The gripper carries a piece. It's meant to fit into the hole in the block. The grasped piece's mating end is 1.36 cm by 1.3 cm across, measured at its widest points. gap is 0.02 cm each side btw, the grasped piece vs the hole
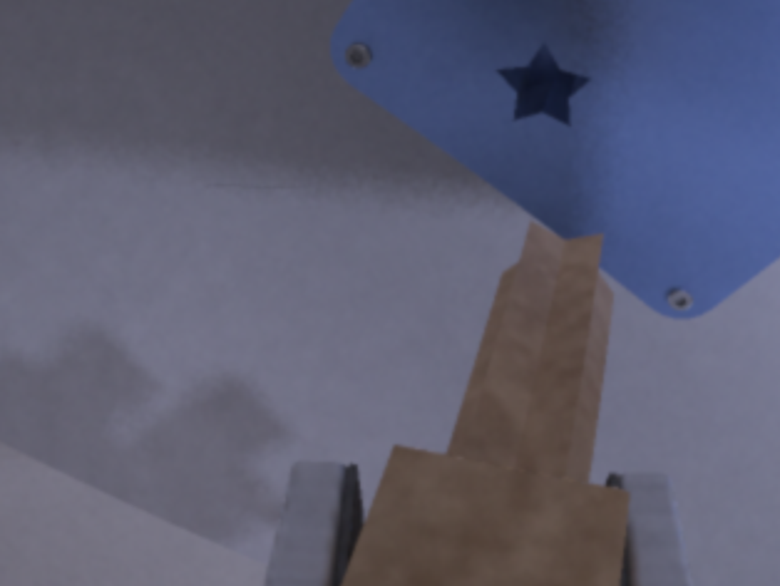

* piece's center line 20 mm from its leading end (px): (537, 376)

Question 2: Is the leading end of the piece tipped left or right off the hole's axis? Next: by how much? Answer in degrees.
1° left
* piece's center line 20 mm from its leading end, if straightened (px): (532, 380)
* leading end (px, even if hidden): (561, 265)

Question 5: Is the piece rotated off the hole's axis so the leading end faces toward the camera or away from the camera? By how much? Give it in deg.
2° away

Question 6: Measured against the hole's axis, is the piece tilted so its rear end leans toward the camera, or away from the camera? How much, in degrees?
2° toward
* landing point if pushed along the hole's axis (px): (591, 136)

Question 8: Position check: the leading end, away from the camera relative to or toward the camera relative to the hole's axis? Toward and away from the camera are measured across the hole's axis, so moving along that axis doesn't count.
away

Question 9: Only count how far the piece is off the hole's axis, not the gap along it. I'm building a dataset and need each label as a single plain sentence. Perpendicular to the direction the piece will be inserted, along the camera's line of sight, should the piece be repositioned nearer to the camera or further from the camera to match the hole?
It should be repositioned nearer to the camera.
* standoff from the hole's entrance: 34.1 mm
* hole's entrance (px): (543, 88)
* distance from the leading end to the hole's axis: 10.5 mm
